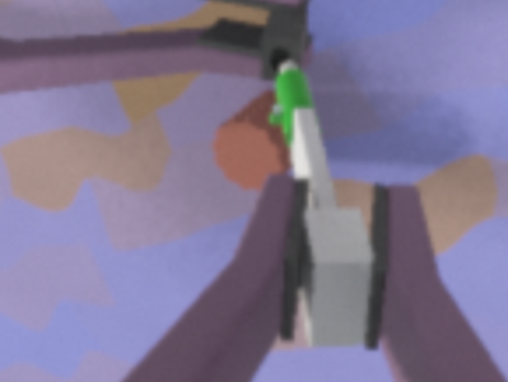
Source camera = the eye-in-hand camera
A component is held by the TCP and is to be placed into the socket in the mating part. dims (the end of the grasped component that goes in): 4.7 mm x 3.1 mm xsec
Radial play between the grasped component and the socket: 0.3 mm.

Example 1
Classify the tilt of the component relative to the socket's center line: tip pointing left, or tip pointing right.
Left
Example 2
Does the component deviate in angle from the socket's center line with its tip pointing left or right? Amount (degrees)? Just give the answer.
11 degrees left
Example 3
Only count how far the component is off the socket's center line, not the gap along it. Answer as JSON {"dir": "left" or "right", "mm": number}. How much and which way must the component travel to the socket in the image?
{"dir": "left", "mm": 2.1}
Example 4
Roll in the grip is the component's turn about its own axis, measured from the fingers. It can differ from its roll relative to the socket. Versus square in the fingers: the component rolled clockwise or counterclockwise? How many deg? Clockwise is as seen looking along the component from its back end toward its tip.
Hard to tell from this view: somewhere between 23 degrees clockwise and 14 degrees counterclockwise. I'd look again from closer, or from another side.
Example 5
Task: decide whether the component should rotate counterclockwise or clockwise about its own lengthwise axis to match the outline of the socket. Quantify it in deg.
Can't tell exactly from this view: somewhere between 26 degrees clockwise and 11 degrees counterclockwise. I'd look again from closer, or from another side.
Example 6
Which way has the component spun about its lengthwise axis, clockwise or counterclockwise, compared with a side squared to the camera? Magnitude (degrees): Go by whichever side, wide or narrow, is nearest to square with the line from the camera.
Unclear from this view: probably between 21 degrees clockwise and 16 degrees counterclockwise. A closer look or another angle would help.
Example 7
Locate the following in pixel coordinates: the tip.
[288, 72]
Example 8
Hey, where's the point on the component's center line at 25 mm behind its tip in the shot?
[304, 140]
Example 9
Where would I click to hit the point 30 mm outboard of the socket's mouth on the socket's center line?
[262, 138]
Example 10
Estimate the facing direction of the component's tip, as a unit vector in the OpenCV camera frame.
[-0.08, -0.50, 0.86]
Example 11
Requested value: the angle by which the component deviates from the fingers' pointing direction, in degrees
12
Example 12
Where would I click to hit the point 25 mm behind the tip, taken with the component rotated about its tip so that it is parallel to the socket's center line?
[275, 139]
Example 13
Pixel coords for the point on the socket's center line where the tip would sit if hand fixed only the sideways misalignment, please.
[278, 70]
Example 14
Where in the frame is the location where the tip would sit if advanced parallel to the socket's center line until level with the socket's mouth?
[291, 62]
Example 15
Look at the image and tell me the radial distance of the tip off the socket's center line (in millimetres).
2.1
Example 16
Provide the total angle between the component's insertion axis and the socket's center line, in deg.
11
